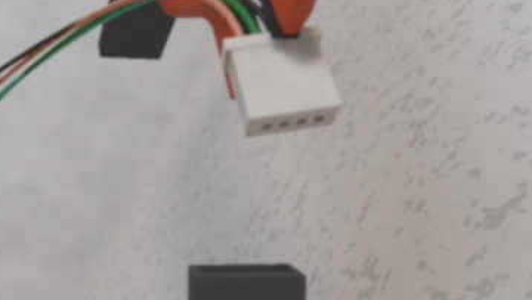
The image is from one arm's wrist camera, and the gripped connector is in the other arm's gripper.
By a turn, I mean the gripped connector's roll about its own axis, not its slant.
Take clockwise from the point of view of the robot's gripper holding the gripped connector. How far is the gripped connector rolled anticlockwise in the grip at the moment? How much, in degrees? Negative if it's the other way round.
-16
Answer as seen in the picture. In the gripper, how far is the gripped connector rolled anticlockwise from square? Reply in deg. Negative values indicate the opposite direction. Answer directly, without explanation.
+16
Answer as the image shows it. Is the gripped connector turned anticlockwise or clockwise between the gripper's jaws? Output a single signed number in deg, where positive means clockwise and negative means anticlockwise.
-16
